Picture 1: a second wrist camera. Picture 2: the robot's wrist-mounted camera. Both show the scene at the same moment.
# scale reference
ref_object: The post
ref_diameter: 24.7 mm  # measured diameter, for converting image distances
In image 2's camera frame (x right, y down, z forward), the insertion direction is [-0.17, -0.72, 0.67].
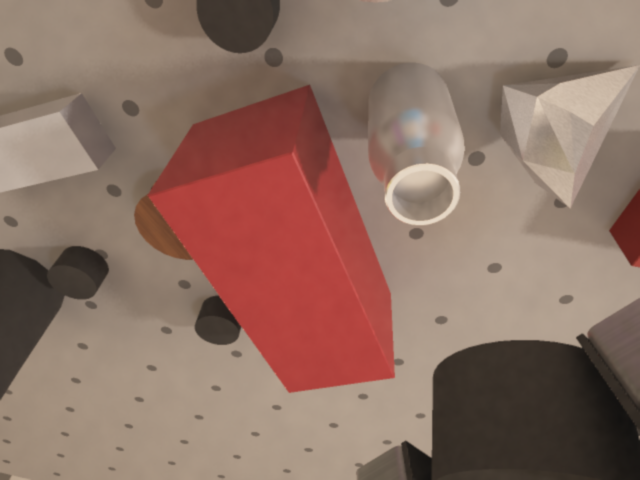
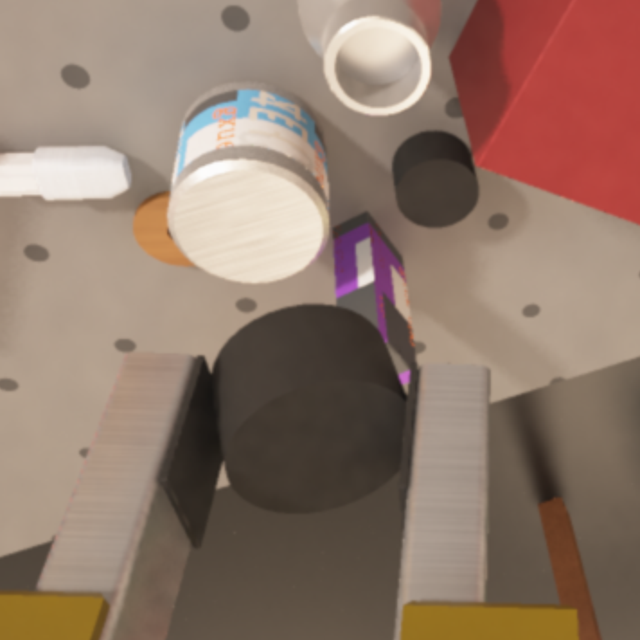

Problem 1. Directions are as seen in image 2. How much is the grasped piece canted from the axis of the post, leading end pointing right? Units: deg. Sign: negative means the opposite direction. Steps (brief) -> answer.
Leading end at (302, 371)
10 mm back along its center line: (314, 413)
If it were straight, that would be at (302, 418)
The difference has a component of 12.0 px right
At about 6.43 px/mm, that's 12.0 / 6.43 = 1.9 mm
Its tail end leans asin(1.9 / 10) = 11° that way, so its leading end points left
Final answer: -11
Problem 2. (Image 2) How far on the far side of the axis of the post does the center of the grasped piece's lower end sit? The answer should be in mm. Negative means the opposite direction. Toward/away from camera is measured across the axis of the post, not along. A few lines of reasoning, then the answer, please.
Image 2: leading end at (302, 371), post at (378, 69)
Image 1: leading end at (522, 381), post at (422, 196)
Let g be the gap along the axis, d the offset away from image 2's camera, and s the offset to the right in image 2
s ≈ -18.7 mm
In image 2 it looks 46.4 mm out along the axis: 0.48 g + 0.87 d + 0.08 s = 46.4
In image 1 it looks 33.5 mm out along the axis: 0.57 g - 0.71 d + 0.41 s = 33.5
Solving: g = 83.4 mm, d = 9.0 mm
Final answer: 9.0
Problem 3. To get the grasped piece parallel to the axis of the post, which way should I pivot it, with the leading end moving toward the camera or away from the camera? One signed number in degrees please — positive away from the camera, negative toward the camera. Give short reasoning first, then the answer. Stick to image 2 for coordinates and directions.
Leading end at (302, 371)
10 mm back along its center line: (314, 413)
If it were straight, that would be at (302, 418)
The difference has a component of 2.8 px toward the camera
At about 3.98 px/mm, that's 2.8 / 3.98 = 0.7 mm
Its tail end leans asin(0.7 / 10) = 4° that way, so its leading end points away from the camera
Final answer: -4
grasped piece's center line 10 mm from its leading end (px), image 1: (528, 442)
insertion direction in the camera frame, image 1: [0.08, -0.65, 0.76]
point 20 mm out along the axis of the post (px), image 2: (385, 116)
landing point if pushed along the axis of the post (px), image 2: (299, 106)
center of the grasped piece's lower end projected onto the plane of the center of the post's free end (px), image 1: (454, 144)
